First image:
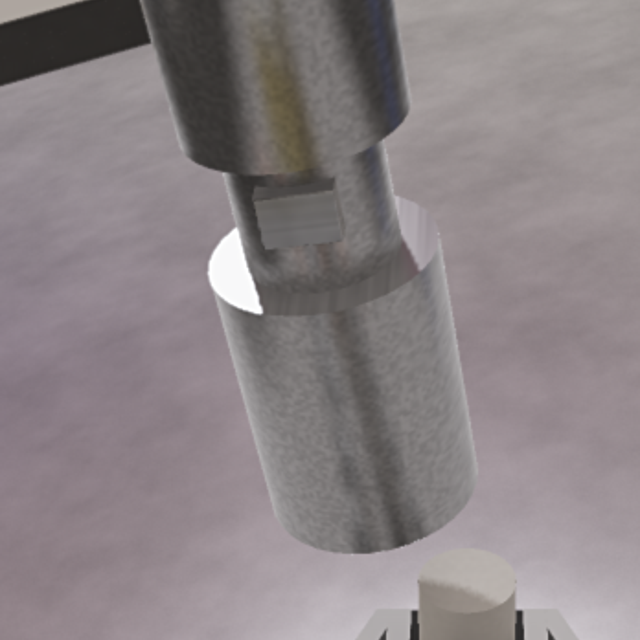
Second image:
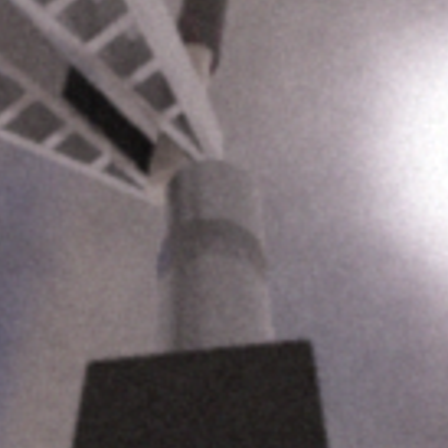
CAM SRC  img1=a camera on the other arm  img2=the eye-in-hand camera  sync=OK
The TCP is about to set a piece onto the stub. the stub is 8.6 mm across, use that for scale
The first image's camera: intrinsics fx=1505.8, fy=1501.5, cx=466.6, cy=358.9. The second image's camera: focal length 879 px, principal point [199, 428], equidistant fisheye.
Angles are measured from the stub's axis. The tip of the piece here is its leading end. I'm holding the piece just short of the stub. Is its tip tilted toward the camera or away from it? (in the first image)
Away from the camera.

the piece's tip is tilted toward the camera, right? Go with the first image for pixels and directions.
no

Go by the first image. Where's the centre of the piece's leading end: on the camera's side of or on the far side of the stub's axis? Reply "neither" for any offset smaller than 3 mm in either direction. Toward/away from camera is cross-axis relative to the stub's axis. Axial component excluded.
Far side

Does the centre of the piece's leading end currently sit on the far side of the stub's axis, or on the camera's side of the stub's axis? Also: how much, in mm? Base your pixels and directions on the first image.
Far side, 4 mm

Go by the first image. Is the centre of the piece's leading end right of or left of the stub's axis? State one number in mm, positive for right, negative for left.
-8

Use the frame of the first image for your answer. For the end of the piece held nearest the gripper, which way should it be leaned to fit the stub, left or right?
right

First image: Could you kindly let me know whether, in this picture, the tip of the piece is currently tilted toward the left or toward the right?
The tip is tilted toward the right.

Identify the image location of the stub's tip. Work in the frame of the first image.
[467, 579]

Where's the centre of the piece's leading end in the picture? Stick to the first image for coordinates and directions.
[375, 484]

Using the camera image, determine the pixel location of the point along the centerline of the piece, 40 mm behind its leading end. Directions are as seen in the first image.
[283, 63]

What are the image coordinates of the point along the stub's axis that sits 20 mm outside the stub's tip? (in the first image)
[467, 389]

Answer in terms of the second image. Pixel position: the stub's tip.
[168, 188]

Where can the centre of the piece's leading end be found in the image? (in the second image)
[211, 203]

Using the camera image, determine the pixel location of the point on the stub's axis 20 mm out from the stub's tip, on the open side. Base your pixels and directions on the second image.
[157, 248]

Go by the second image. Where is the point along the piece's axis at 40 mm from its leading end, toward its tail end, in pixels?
[212, 320]

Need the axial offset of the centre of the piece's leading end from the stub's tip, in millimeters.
7 mm

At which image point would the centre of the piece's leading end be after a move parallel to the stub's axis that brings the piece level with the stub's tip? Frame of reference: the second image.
[213, 182]

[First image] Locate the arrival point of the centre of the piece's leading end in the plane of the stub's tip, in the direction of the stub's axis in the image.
[378, 549]

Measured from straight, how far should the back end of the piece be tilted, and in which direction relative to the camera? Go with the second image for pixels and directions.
8°, away from the camera

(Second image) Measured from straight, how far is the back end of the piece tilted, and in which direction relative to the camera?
8°, toward the camera
